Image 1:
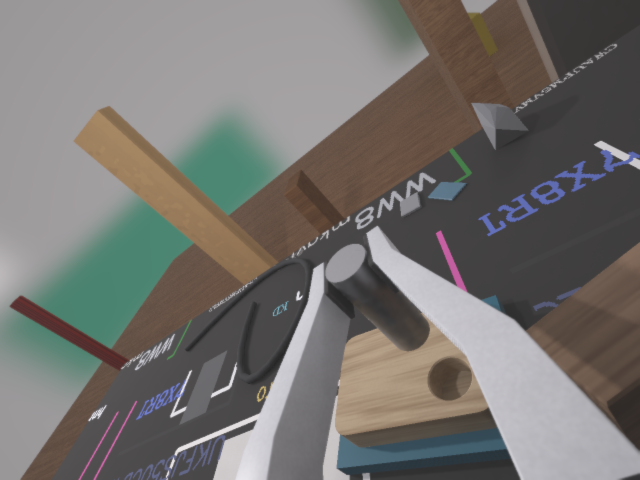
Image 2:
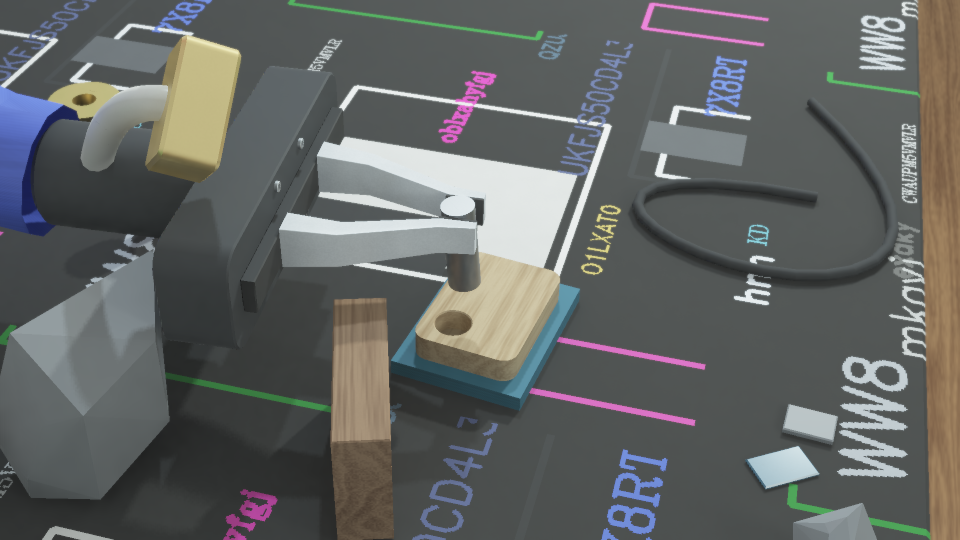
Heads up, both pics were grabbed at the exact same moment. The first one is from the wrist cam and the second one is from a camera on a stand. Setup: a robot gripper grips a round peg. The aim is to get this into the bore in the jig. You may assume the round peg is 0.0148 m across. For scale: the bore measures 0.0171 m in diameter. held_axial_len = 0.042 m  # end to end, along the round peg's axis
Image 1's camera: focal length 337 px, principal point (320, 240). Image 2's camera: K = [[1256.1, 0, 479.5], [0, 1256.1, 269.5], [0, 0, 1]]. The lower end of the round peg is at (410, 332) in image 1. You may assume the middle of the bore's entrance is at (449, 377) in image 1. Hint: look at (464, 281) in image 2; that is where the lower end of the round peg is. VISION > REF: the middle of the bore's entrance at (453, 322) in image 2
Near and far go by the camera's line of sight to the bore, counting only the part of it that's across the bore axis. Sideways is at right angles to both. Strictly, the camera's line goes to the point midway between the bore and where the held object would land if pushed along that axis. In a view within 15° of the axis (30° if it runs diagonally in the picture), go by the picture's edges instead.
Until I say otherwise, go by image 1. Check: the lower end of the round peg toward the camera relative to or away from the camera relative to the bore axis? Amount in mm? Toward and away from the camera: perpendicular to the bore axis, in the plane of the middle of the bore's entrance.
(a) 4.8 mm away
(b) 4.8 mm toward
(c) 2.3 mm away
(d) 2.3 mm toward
a

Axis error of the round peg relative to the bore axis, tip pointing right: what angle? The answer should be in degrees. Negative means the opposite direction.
-0.2

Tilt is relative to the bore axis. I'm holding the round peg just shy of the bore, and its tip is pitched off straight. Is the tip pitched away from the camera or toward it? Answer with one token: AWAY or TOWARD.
AWAY

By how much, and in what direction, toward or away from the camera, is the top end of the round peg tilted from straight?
5.0° toward the camera
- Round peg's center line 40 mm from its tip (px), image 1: (348, 266)
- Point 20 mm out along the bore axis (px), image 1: (422, 349)
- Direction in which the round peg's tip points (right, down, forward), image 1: [0.61, 0.64, 0.48]
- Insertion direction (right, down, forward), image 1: [0.64, 0.66, 0.40]
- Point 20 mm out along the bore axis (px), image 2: (453, 288)
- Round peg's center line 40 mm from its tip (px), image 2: (457, 209)
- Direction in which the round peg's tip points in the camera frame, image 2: [0.06, 0.77, 0.63]
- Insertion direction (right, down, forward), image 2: [-0.02, 0.79, 0.62]
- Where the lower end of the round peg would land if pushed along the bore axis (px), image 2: (463, 323)
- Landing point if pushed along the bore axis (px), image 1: (443, 367)

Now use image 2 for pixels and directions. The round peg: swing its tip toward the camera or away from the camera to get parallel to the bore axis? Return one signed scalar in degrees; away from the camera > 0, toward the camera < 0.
-1.2
